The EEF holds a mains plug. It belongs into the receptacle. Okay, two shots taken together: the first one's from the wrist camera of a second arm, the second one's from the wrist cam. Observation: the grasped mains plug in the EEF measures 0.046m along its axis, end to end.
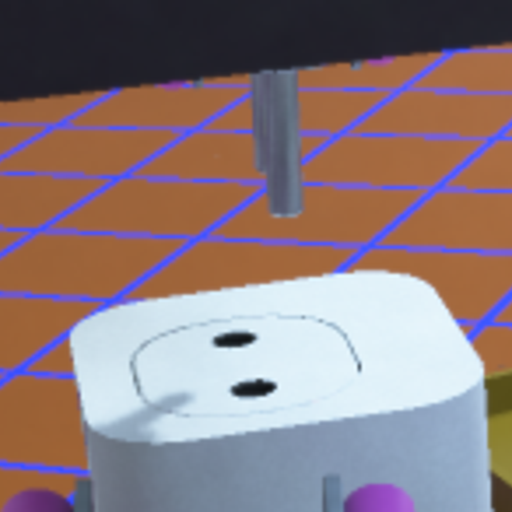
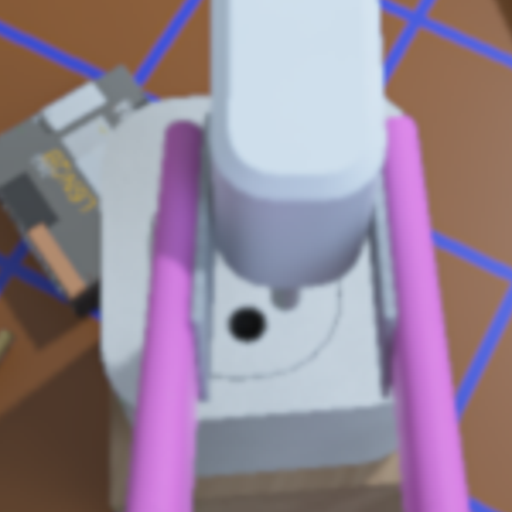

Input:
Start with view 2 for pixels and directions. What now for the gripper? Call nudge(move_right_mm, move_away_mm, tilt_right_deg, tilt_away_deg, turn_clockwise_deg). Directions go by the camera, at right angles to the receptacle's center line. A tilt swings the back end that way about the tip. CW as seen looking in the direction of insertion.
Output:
nudge(-6.2, 5.2, -2, 0, -3)
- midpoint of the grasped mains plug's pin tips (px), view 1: (279, 191)
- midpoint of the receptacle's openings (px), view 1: (243, 363)
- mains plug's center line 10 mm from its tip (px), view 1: (274, 112)
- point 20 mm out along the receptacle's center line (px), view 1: (227, 216)
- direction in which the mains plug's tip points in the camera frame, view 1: [0.05, 0.89, 0.46]
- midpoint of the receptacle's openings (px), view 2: (243, 266)
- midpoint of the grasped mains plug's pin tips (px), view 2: (284, 232)
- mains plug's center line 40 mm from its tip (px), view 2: (295, 84)
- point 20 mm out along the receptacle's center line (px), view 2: (237, 213)
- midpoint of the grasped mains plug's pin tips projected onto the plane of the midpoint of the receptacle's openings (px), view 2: (286, 295)
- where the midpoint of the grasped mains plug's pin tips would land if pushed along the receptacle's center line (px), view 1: (296, 370)
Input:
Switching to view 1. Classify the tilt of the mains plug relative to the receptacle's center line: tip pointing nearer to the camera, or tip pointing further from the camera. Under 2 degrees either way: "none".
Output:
none
